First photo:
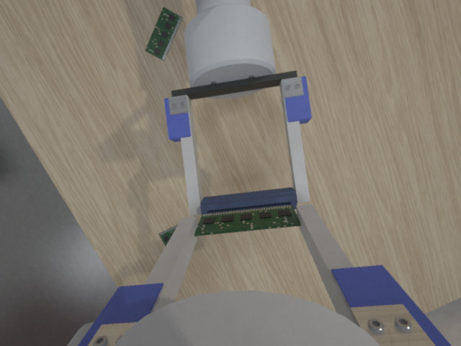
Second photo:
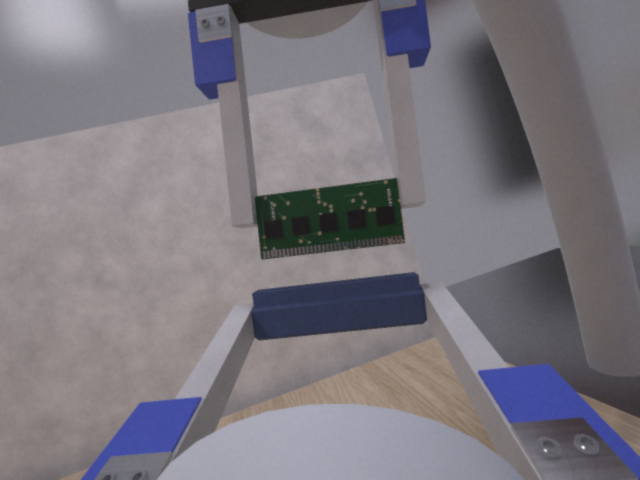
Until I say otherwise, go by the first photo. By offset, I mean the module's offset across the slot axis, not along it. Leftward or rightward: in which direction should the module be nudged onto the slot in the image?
Rightward
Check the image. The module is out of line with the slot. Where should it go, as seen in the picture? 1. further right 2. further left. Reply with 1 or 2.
1
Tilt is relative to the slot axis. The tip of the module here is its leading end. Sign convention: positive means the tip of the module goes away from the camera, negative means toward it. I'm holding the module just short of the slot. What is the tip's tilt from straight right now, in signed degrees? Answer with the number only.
-3.8
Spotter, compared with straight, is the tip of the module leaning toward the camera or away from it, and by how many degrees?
Toward the camera, 3.8°
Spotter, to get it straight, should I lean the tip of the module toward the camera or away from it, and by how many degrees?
Away from the camera, 3.8°
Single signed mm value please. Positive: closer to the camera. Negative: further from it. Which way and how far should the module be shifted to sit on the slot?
-3.0
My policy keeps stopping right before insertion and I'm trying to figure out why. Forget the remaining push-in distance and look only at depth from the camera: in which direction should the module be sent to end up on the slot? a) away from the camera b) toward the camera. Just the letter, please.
a
